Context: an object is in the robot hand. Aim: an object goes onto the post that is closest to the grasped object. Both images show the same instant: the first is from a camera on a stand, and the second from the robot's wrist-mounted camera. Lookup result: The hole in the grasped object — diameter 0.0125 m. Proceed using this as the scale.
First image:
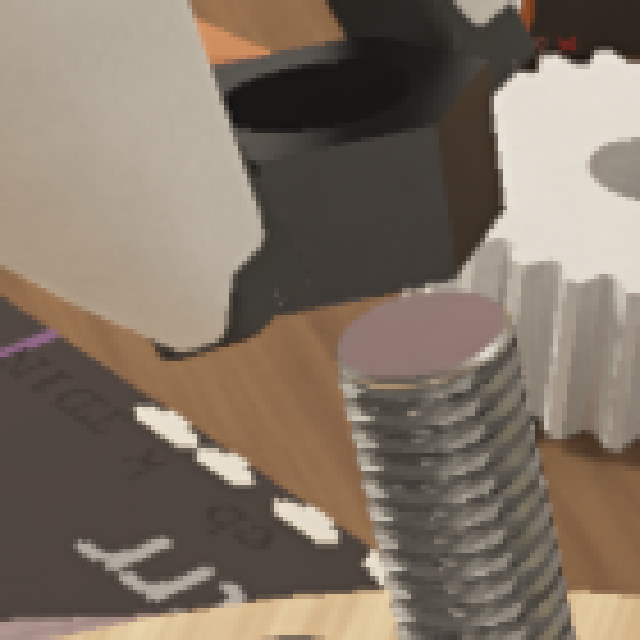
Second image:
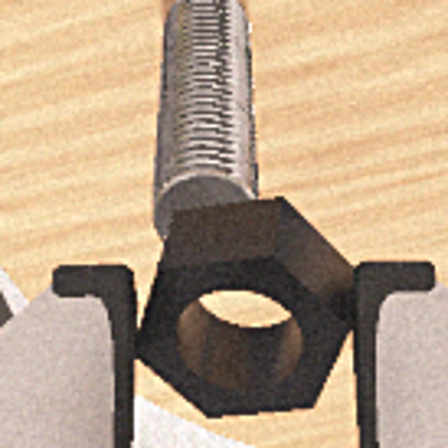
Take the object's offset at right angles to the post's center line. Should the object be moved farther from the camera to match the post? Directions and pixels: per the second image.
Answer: No
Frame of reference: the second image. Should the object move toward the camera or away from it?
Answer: toward
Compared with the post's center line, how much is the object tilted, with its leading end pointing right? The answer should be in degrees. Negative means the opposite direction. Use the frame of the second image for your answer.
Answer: 7.8
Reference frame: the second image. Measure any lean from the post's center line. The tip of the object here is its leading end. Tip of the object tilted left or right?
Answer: Right
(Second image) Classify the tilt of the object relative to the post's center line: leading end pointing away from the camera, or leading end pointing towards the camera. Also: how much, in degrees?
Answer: towards, 0.4 degrees
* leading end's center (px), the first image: (335, 249)
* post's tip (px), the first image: (422, 333)
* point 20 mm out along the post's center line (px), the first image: (362, 53)
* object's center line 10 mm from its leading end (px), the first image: (314, 99)
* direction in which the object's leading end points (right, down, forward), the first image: [0.15, 0.88, 0.45]
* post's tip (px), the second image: (205, 218)
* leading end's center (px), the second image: (250, 279)
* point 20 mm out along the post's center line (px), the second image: (204, 335)
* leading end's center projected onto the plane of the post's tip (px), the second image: (248, 232)
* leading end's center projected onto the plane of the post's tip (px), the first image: (361, 367)
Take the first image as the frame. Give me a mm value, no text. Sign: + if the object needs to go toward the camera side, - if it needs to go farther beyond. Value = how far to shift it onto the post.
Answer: -2.7
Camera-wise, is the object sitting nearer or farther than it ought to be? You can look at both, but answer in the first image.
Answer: nearer
